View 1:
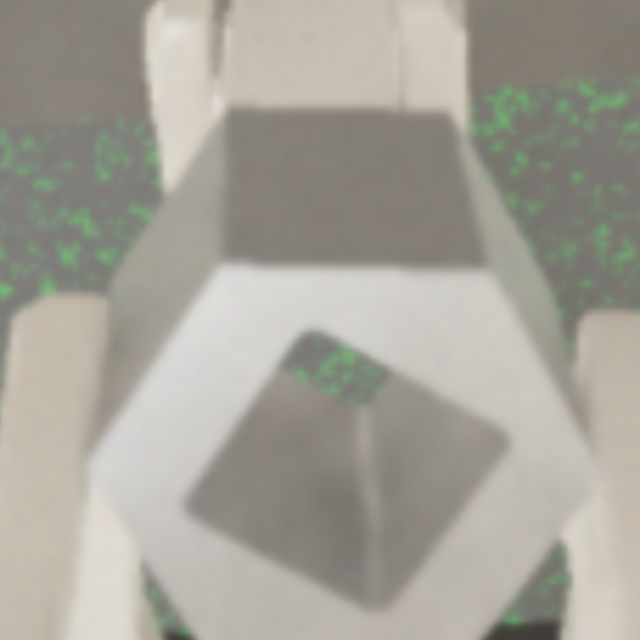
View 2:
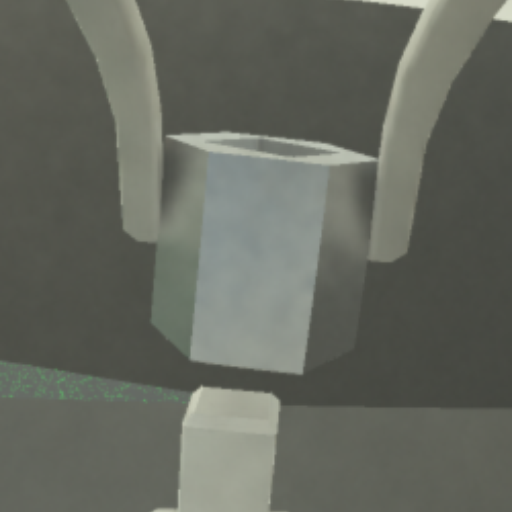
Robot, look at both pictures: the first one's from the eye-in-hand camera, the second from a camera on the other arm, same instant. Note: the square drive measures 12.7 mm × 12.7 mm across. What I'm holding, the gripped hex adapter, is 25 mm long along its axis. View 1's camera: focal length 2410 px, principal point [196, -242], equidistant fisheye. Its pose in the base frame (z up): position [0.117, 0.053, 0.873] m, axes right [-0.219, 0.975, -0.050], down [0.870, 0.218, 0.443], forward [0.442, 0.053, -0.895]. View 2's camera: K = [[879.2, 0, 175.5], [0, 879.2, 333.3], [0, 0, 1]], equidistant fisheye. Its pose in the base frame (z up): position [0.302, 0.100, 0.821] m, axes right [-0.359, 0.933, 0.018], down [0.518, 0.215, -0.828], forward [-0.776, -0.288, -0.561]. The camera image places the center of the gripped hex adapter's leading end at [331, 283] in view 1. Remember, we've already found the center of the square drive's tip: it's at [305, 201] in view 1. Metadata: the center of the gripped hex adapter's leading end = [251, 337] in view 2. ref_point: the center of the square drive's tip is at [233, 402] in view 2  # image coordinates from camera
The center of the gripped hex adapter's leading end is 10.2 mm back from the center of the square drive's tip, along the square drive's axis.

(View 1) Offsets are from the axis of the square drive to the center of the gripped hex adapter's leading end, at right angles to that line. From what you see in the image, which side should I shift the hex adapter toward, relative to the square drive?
The left
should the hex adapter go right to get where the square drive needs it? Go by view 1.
no
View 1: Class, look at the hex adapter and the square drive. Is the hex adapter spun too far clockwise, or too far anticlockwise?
clockwise
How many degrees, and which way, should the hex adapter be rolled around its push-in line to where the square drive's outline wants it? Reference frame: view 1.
30° counterclockwise.
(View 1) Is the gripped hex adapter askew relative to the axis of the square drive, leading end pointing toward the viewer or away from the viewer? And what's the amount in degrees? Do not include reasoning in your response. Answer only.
toward, 1°
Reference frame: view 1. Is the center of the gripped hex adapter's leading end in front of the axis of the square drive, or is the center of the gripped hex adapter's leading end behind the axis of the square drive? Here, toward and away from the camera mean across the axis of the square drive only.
behind
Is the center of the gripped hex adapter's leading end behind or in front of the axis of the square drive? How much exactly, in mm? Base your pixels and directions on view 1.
behind, 2 mm
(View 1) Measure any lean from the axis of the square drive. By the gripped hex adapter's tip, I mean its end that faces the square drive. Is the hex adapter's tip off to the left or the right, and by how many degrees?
The left, 2°
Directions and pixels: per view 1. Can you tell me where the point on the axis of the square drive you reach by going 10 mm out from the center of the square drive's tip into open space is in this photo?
[302, 258]
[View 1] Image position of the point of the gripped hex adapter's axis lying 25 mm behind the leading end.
[345, 472]
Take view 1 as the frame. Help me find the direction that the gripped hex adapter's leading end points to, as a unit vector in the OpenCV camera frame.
[0.02, -0.19, 0.98]
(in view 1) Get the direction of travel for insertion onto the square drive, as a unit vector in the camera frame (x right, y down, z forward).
[0.06, -0.18, 0.98]
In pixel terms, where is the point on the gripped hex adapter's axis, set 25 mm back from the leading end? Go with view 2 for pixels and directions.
[272, 149]
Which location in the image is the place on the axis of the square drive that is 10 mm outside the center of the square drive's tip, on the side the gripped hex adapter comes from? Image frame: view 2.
[238, 334]
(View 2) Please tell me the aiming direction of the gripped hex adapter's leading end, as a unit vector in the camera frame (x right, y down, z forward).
[-0.08, 0.94, 0.33]
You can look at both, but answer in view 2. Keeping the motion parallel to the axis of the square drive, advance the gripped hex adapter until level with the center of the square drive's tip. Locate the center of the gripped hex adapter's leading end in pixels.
[246, 408]
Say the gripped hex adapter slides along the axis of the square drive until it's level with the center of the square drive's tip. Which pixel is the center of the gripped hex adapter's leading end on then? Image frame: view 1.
[332, 224]
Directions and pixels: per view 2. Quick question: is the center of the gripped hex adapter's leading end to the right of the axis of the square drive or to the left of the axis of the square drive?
right
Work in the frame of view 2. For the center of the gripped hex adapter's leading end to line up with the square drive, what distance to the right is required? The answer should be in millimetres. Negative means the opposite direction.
-2
